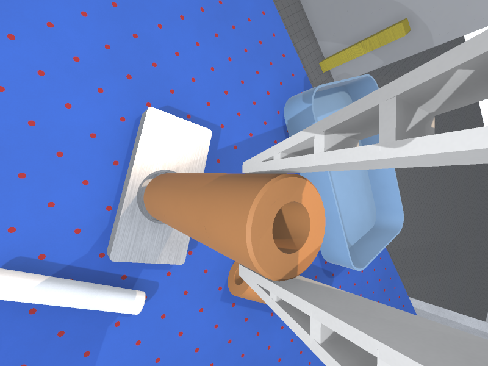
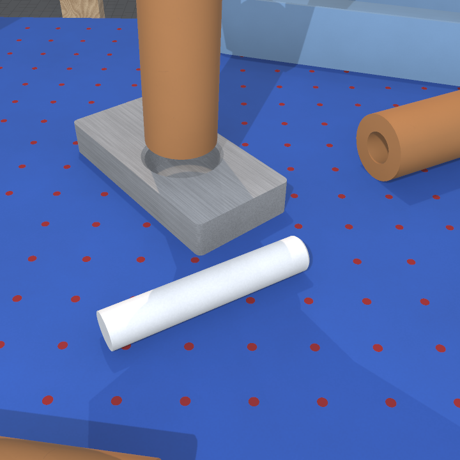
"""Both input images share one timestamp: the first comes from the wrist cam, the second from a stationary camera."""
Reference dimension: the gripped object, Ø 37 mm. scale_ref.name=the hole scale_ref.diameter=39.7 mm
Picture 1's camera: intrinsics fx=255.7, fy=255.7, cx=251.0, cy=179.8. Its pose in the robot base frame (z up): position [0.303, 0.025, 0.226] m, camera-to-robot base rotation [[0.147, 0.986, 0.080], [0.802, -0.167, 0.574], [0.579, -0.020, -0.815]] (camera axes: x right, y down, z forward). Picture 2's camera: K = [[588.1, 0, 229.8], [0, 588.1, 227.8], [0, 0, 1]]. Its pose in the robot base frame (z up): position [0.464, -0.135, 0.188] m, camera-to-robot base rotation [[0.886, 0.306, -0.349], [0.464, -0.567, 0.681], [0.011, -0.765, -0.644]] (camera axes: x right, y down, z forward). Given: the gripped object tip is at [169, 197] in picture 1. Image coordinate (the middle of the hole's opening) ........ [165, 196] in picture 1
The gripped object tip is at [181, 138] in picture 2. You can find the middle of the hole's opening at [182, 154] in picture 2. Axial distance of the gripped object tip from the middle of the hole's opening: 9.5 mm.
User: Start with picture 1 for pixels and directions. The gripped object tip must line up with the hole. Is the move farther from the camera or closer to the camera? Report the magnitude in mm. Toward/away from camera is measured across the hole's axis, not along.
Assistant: 0 mm
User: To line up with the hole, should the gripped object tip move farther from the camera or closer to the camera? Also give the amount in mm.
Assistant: 0 mm
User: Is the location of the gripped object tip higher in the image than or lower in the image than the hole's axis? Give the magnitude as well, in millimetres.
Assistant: 0 mm
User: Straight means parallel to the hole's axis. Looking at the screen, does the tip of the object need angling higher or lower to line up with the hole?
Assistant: Lower
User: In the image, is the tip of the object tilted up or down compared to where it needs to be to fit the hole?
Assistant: up
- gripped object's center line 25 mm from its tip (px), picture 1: [180, 200]
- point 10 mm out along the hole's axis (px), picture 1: [169, 197]
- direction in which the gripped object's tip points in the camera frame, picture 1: [-0.58, -0.02, 0.82]
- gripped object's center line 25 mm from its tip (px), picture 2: [180, 94]
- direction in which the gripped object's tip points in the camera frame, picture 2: [-0.04, 0.75, 0.66]
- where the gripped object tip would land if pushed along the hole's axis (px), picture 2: [181, 154]
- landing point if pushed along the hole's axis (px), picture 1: [165, 196]
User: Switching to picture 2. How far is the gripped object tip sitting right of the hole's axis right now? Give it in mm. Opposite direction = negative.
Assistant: 0
